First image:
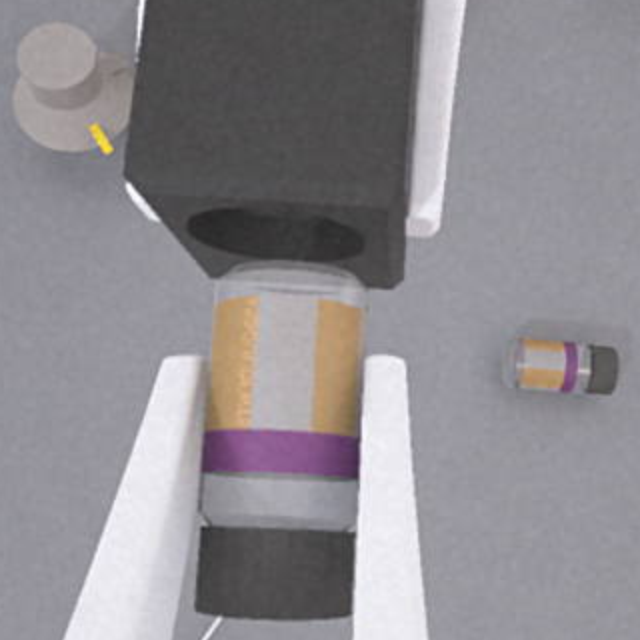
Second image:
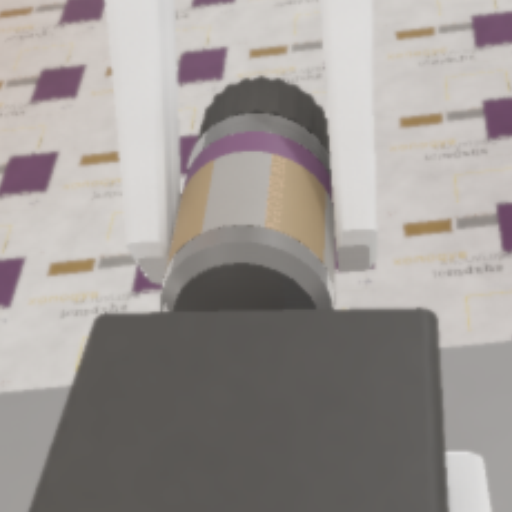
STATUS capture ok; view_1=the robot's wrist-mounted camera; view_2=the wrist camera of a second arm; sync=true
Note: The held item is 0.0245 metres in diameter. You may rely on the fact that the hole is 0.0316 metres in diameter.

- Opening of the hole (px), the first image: (277, 237)
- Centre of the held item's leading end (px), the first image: (294, 278)
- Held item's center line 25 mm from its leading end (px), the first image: (284, 435)
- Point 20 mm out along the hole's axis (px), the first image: (266, 350)
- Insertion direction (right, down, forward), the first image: [0.07, -0.98, 0.18]
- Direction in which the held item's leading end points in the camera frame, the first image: [0.04, -0.98, 0.20]
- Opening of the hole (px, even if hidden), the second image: (285, 423)
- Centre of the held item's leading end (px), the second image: (246, 323)
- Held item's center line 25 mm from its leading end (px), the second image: (258, 223)
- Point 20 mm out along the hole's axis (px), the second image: (295, 334)
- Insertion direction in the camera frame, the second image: [0.01, 0.71, -0.71]
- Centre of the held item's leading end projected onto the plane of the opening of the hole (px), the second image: (239, 368)
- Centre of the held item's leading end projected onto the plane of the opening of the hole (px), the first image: (299, 220)
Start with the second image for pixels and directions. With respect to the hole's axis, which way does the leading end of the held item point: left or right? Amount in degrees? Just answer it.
Right, 2 deg
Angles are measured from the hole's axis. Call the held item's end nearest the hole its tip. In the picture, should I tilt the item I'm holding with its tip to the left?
Yes
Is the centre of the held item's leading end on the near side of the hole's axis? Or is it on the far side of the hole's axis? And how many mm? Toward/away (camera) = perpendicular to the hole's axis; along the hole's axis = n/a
Near side, 9 mm
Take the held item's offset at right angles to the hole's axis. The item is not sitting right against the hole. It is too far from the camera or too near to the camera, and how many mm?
Too near to the camera, by 9 mm.
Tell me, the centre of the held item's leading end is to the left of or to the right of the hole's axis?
Left
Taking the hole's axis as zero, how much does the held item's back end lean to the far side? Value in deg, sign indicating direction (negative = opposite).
-1
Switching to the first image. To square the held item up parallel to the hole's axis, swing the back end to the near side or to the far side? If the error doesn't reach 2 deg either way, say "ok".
ok
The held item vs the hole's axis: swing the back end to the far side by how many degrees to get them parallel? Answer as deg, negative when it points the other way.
+1
